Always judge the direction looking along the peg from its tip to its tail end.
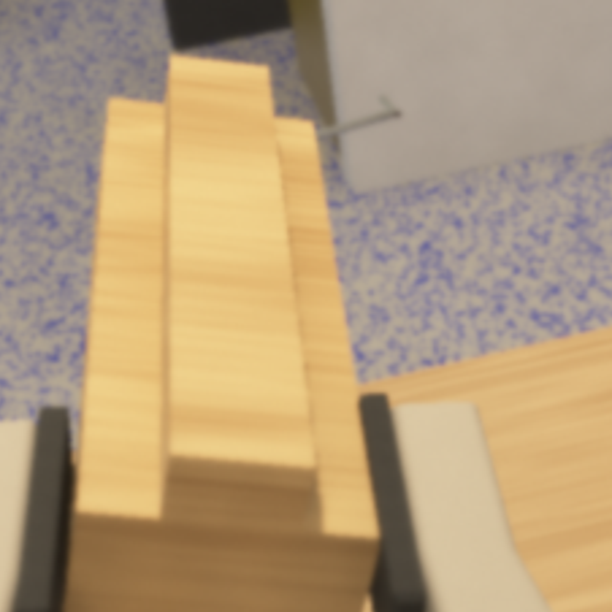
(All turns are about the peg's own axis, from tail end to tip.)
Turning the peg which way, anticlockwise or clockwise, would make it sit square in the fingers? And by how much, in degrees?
clockwise, 10°

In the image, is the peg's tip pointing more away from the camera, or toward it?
away
